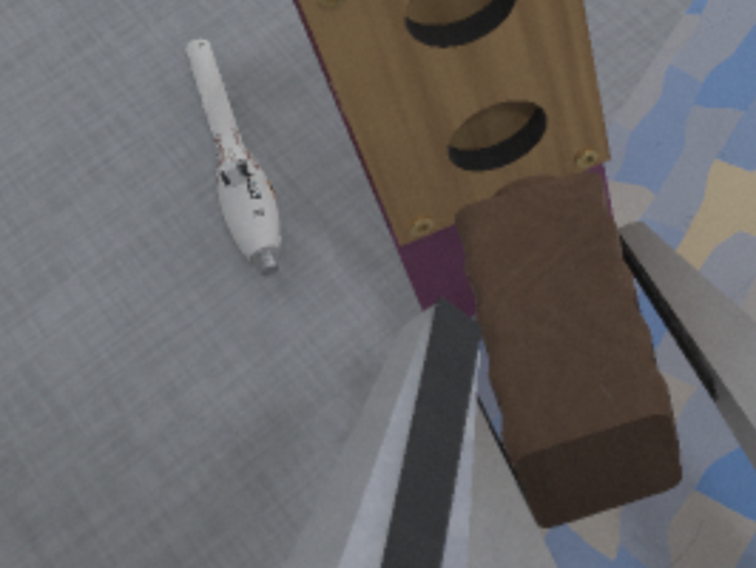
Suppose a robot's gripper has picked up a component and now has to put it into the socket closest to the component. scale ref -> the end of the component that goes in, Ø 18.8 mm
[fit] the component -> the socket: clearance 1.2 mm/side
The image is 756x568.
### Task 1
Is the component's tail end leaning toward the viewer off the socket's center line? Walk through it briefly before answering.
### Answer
If it were straight, the component would be seen about 58° from end-on
It's seen about 52° from end-on
Its tail end leans 58 - 52 = 6° toward the viewer, so its tip points away from the viewer
Final answer: Yes

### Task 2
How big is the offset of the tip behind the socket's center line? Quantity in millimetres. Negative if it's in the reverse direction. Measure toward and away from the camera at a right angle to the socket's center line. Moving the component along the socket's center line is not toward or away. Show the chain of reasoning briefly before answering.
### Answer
Tip at (530, 206), socket at (498, 136)
Gap along the axis ≈ 20.2 mm
Pushed straight in, it lands at (495, 128)
Its miss has a component of 8.7 px toward the viewer
Scale that way ≈ 2.91 px/mm
Offset = 8.7 / 2.91 = 3.0 mm
Final answer: -3.0

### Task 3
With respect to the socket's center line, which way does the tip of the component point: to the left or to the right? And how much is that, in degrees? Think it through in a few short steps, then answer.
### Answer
Tip at (530, 206)
50 mm back along its center line: (592, 436)
If it were straight, that would be at (634, 433)
The difference has a component of 39.0 px to the left
At about 6.05 px/mm, that's 39.0 / 6.05 = 6.4 mm
Its tail end leans asin(6.4 / 50) = 7° that way, so its tip points to the right
Final answer: Right, 7 degrees

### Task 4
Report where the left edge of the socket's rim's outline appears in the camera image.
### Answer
(449, 159)
